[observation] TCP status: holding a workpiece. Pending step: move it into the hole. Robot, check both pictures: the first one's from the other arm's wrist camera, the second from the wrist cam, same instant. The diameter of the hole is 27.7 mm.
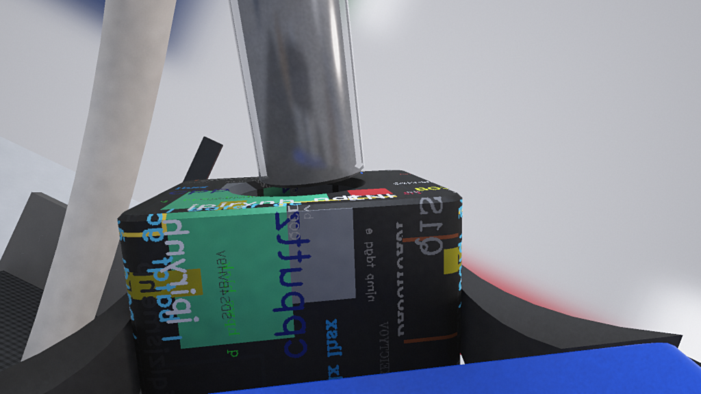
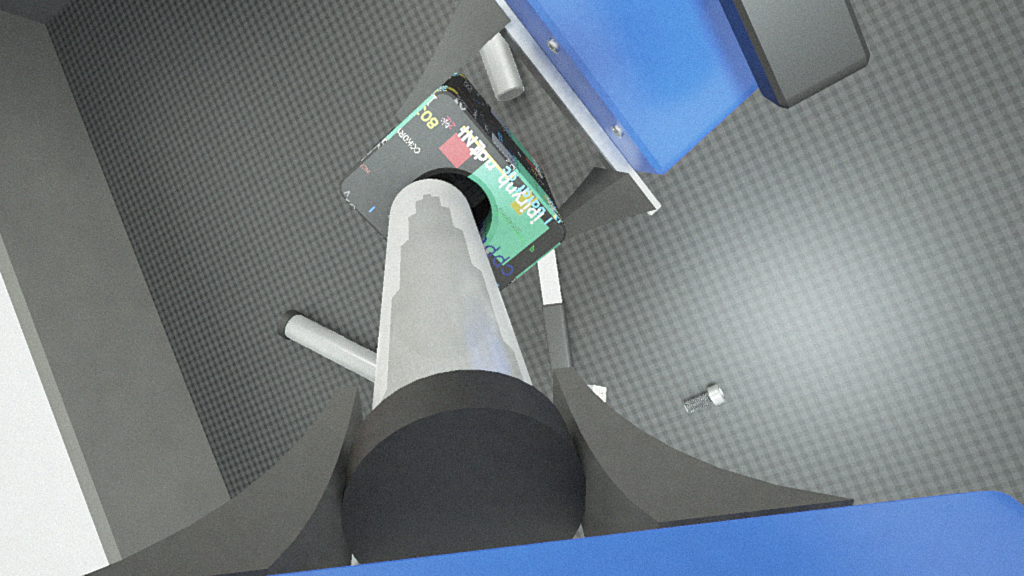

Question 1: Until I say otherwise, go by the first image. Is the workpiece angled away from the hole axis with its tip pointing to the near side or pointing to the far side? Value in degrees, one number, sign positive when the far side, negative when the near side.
5
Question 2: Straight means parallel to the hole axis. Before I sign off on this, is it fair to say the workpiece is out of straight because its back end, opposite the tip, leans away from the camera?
No
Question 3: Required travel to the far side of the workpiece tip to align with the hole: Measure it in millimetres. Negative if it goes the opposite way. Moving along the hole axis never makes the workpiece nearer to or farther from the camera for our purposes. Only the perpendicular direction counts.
-4.4
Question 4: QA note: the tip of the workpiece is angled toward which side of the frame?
Right
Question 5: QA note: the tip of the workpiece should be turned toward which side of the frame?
Left
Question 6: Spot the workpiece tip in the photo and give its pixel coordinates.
(312, 175)
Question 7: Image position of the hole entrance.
(298, 184)
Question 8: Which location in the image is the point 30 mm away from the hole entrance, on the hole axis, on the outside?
(290, 50)
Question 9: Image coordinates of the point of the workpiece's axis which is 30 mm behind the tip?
(295, 45)
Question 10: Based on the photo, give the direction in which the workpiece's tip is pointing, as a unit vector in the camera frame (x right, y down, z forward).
[0.11, 0.96, 0.27]
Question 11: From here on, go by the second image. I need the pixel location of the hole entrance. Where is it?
(449, 216)
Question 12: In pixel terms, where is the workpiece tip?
(430, 218)
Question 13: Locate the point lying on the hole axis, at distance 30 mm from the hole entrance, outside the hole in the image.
(442, 247)
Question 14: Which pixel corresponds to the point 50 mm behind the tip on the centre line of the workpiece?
(438, 277)
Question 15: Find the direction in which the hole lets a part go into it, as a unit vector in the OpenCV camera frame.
[-0.04, -0.39, 0.92]
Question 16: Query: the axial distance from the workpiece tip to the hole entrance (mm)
1.5 mm
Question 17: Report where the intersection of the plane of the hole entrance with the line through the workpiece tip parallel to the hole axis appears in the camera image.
(431, 216)
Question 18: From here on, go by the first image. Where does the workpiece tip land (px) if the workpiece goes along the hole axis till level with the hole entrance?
(313, 181)
